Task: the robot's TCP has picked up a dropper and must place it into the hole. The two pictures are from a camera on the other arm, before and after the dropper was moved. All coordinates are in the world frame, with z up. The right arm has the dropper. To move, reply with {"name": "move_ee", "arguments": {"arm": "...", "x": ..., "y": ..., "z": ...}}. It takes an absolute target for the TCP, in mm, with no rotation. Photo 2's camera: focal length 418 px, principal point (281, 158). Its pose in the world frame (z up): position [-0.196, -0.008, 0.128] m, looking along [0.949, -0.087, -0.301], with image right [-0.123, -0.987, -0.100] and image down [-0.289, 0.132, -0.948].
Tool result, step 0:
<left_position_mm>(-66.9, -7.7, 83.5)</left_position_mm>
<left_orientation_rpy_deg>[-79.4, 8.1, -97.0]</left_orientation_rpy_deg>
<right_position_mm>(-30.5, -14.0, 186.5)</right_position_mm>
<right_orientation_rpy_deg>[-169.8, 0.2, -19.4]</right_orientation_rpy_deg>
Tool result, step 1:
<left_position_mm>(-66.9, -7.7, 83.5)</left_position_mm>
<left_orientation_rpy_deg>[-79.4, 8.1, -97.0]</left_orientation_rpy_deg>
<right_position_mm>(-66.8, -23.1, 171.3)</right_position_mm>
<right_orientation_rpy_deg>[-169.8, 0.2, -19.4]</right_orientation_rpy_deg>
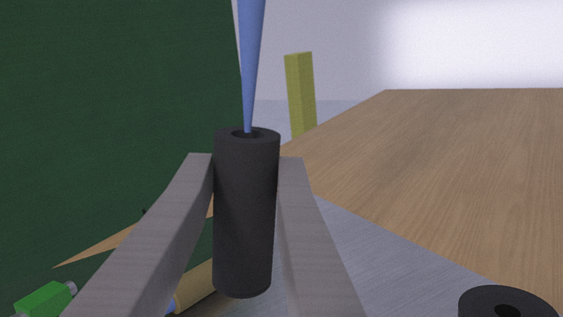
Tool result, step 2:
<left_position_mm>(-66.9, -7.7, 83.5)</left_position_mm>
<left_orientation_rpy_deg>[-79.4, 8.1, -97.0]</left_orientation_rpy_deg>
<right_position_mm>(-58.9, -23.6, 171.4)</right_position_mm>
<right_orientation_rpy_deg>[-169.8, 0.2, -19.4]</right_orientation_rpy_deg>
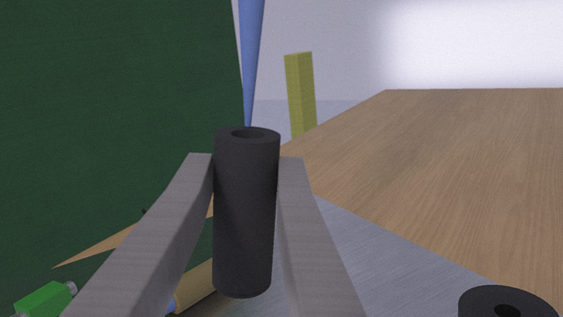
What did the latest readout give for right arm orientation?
[-169.8, 0.2, -19.4]
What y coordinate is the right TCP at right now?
-23.6
